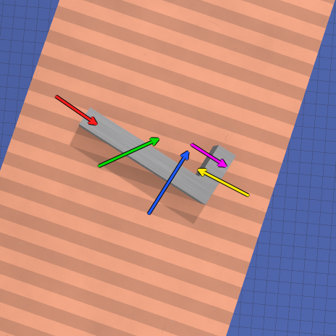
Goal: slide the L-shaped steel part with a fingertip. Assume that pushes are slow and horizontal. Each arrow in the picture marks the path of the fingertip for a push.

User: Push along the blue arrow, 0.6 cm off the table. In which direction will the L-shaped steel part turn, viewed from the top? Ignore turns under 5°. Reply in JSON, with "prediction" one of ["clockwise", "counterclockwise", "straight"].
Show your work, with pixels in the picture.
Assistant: The push goes from [148, 213] to [187, 152].
In the picture, it goes mostly up.
The center of mass is at [159, 158].
The push's line passes right of the center of mass.
Pushing up, right of the center of mass, turns it counterclockwise.
Answer: {"prediction": "counterclockwise"}
